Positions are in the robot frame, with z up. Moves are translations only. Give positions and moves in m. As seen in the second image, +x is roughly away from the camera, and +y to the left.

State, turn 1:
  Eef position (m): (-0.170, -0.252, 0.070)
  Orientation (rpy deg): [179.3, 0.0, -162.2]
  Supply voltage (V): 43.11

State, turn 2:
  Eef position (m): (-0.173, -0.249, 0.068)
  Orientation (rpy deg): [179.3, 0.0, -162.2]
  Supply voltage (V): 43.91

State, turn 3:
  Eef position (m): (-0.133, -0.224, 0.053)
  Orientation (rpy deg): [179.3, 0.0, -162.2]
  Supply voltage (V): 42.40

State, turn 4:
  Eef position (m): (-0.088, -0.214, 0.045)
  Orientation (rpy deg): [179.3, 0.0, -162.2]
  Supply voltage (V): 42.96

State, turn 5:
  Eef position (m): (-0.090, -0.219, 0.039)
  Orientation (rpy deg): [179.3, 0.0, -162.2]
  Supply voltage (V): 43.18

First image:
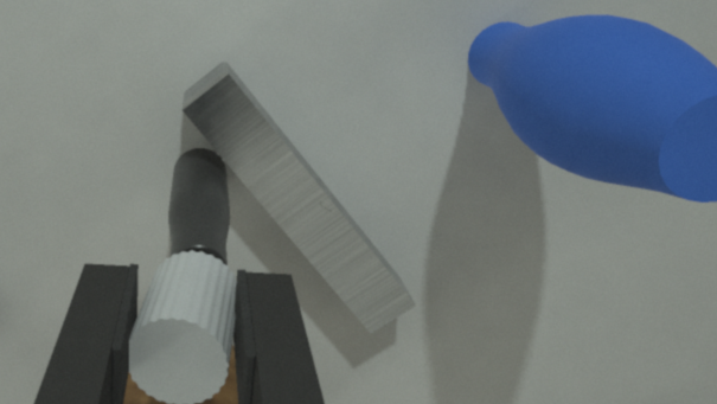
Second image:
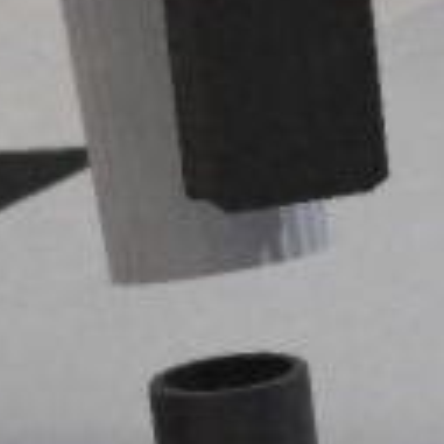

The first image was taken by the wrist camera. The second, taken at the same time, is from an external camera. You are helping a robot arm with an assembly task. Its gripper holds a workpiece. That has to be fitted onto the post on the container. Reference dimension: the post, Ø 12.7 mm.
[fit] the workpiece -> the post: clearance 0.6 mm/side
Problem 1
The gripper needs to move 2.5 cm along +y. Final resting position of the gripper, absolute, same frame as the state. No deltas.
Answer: (-0.090, -0.194, 0.039)
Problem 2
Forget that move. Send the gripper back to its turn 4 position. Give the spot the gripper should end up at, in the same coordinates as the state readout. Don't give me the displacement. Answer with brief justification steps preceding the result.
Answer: Now at (-0.090, -0.219, 0.039)
Move by (0.002, 0.005, 0.006)
x: -0.090 + 0.002 = -0.088
y: -0.219 + 0.005 = -0.214
z: 0.039 + 0.006 = 0.045
Answer: (-0.088, -0.214, 0.045)
